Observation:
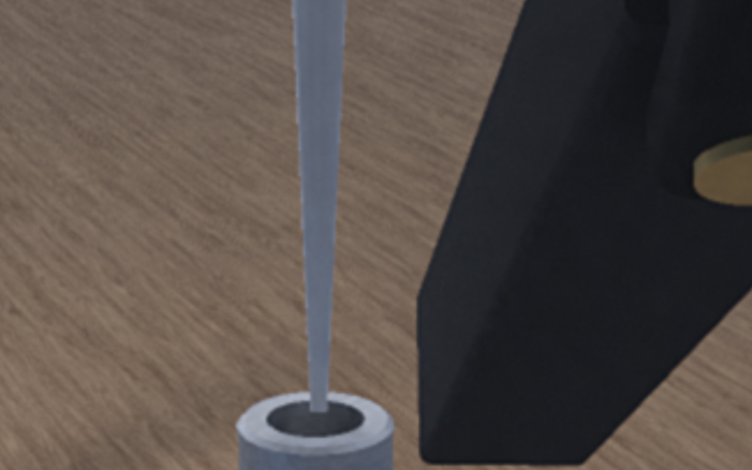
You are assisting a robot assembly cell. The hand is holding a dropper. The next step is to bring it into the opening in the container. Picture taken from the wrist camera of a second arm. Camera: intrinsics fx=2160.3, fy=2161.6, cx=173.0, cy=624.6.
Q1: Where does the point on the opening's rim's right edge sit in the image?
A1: (365, 418)
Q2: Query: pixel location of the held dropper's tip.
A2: (318, 410)
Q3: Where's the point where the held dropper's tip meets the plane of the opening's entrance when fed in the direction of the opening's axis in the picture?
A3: (318, 414)
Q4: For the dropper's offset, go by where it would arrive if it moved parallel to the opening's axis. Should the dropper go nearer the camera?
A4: Yes
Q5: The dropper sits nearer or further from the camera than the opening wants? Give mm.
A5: Further, 0.8 mm.
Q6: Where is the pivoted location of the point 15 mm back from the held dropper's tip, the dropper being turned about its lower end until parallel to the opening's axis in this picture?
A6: (318, 187)
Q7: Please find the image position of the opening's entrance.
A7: (315, 418)
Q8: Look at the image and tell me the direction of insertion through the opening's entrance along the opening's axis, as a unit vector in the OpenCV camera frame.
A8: [0.03, 0.89, 0.46]
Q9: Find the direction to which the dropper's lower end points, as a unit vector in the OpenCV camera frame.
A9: [0.02, 0.95, 0.31]
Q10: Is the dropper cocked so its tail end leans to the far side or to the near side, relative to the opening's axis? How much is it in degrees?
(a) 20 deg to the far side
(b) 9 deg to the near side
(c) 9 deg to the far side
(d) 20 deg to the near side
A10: c
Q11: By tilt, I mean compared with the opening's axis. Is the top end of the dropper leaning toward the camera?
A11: No
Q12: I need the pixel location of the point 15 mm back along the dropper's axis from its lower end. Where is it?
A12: (319, 180)
